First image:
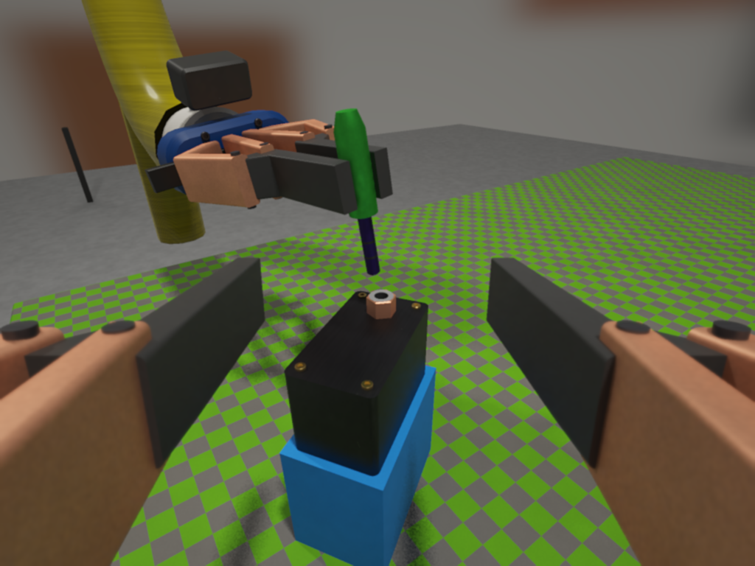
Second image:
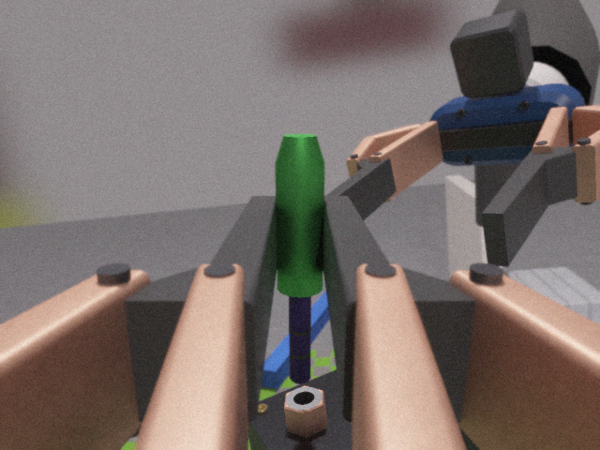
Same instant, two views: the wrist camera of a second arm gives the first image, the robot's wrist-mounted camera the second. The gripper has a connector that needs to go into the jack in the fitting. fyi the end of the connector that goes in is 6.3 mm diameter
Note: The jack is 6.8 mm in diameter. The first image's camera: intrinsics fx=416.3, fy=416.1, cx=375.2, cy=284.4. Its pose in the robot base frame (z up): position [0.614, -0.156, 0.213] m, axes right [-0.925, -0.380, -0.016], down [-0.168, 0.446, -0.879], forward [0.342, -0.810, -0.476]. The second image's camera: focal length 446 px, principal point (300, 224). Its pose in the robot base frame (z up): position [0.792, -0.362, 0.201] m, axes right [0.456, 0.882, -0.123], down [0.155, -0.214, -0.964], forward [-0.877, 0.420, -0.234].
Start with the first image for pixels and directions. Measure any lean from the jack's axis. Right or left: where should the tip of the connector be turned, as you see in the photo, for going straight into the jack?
left

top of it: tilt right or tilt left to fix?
right

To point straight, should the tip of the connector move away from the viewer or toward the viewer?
toward

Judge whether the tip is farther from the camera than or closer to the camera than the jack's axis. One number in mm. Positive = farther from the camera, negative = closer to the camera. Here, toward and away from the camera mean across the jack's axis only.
4.0

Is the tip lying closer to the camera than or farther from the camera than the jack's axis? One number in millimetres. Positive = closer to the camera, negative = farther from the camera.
-4.0

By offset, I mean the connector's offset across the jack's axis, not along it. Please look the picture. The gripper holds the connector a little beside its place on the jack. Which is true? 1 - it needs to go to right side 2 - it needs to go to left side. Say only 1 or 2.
1

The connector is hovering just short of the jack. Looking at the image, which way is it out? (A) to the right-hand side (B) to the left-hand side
B
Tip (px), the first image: (373, 273)
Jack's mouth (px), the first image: (381, 295)
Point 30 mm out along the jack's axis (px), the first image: (380, 236)
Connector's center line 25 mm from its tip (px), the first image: (365, 223)
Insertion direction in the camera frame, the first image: [0.02, 0.88, 0.48]
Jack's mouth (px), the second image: (304, 398)
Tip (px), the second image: (299, 379)
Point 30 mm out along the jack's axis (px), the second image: (291, 310)
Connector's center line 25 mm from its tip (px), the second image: (299, 303)
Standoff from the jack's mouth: 10.0 mm
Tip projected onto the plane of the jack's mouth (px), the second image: (304, 408)
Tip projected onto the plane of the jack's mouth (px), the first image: (374, 291)

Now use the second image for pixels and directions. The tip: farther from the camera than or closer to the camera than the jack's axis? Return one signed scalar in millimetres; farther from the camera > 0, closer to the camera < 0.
-5.2

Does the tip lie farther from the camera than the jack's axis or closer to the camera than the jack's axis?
Closer

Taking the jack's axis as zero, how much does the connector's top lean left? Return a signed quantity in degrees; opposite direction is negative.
-7

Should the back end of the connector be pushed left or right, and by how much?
Left, 7°

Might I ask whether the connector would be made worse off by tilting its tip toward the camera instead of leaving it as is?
No

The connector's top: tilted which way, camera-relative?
Toward the camera.
